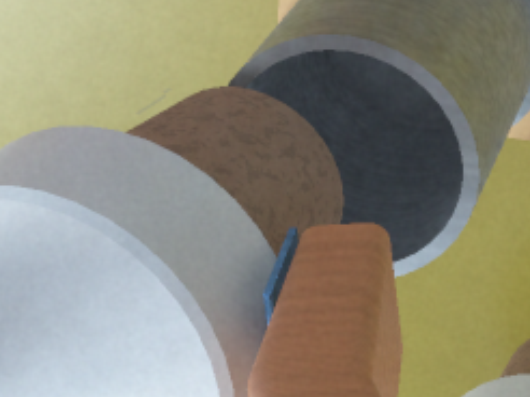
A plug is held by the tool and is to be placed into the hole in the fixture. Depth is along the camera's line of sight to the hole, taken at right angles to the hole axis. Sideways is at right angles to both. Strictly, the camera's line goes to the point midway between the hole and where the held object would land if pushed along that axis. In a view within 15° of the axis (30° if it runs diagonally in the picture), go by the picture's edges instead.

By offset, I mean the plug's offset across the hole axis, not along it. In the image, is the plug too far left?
Yes

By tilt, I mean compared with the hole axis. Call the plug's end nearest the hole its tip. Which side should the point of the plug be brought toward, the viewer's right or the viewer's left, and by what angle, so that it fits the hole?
The viewer's left, 7°

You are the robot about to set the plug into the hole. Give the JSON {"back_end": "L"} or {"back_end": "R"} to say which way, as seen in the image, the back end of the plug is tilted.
{"back_end": "L"}

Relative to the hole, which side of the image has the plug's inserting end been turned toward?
Right

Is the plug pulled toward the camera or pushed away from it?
pushed

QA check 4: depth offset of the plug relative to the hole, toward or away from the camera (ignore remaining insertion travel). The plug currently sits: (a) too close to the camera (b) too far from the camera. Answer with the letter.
b

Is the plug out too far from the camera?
Yes

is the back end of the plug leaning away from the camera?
yes

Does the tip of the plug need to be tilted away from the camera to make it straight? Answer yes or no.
yes

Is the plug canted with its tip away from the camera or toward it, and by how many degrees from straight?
Tip toward the camera, 7°
